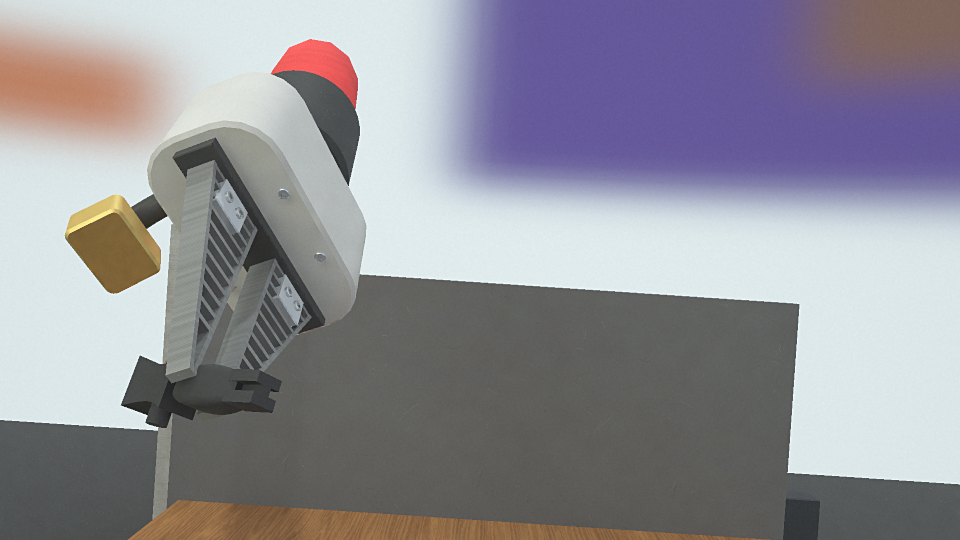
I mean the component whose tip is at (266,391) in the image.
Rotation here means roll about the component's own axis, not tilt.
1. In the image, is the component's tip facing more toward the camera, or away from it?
Toward

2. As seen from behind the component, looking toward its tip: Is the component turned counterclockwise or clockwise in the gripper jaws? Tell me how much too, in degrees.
25° clockwise
